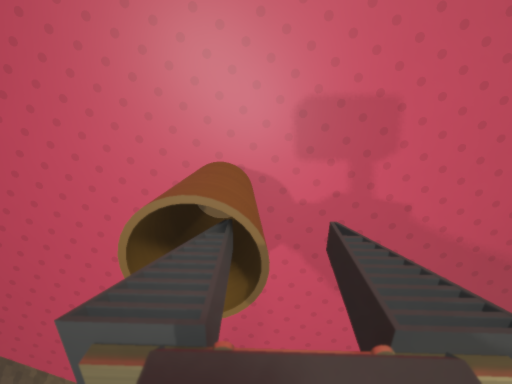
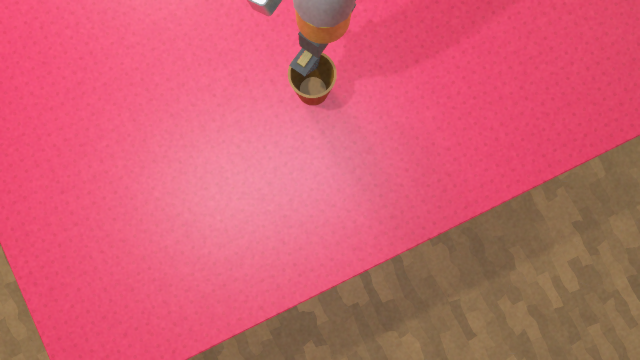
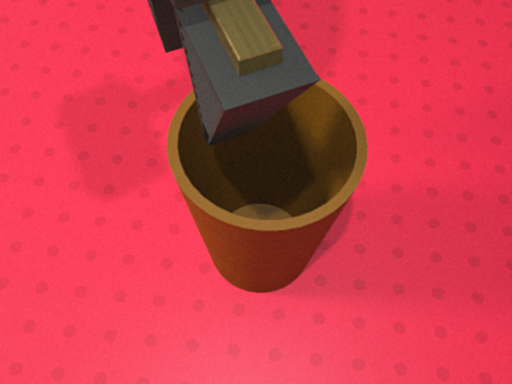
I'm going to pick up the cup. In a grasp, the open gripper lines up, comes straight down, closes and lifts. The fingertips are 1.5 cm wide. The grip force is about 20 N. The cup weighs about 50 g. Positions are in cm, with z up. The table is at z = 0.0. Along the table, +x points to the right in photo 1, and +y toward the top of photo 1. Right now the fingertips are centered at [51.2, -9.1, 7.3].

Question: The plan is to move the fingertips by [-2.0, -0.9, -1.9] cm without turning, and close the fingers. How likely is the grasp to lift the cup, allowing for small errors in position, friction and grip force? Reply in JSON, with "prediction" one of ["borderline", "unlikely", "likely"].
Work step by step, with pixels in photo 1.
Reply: Open fingertips: [199, 228] and [280, 230]
Their height above the table: 5.5 cm
Way in: clear.
The fingers overlap it by 3.1 cm from their tips.
Width at the pads: 0.6 cm
Once gripped, the pads press on it about 10° from head-on.
Weight: about 50 g
Center of mass: [211, 217], 2.9 cm horizontally from the middle of where it's gripped
The pads can hold that.
Answer: {"prediction": "likely"}
